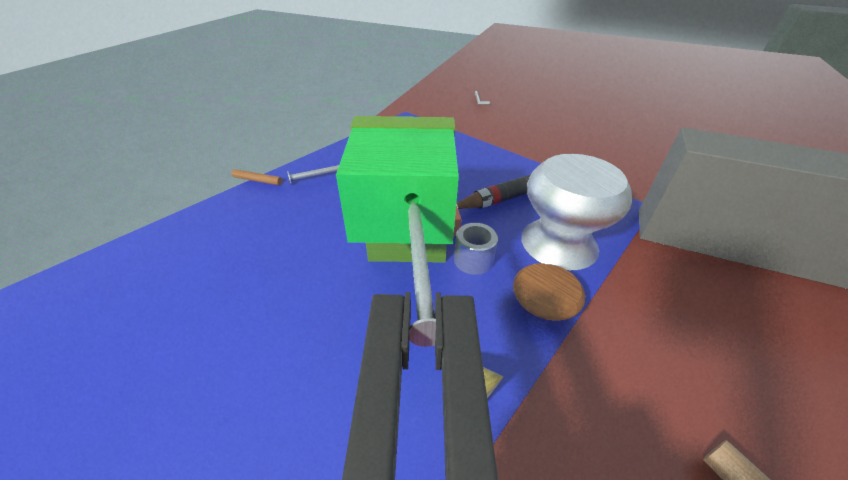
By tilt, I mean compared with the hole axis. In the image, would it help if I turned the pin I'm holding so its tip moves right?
Yes
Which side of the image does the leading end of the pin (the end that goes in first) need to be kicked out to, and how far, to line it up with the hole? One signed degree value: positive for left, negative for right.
-4.9°
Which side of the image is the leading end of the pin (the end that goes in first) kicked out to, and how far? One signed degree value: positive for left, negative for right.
4.9°
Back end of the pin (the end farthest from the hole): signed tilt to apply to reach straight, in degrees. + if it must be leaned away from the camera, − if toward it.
4.9°
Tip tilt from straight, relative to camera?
4.9° away from the camera.
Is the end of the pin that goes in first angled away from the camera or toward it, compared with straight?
away
